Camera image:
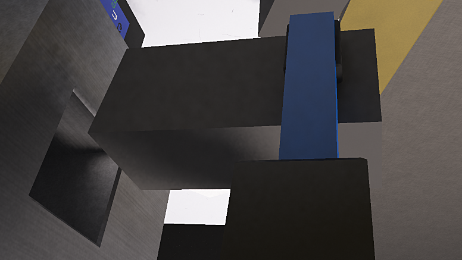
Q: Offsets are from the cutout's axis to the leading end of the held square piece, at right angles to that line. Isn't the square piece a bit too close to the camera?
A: No

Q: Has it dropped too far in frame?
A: No

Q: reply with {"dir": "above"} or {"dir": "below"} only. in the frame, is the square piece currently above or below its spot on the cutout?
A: {"dir": "above"}

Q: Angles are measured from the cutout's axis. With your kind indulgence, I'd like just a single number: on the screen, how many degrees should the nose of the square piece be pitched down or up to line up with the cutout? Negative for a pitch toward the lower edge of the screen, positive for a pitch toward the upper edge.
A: -2.7°

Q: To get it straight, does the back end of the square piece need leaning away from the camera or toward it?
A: Away from the camera

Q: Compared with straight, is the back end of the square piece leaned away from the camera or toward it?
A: Toward the camera

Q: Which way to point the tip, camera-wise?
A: Toward the camera.
